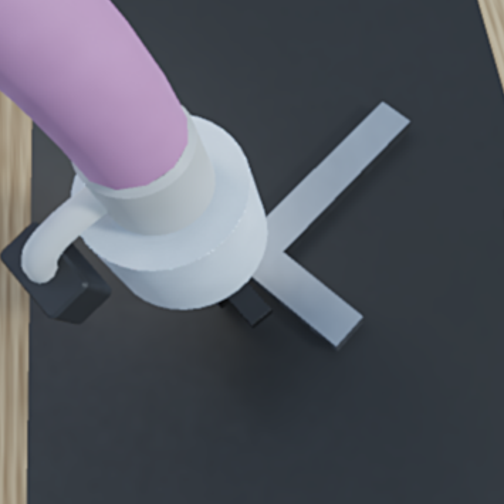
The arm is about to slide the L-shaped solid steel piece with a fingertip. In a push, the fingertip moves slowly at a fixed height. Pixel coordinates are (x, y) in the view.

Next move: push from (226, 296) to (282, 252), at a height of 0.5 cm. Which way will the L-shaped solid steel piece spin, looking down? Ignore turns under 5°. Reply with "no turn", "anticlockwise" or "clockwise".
no turn
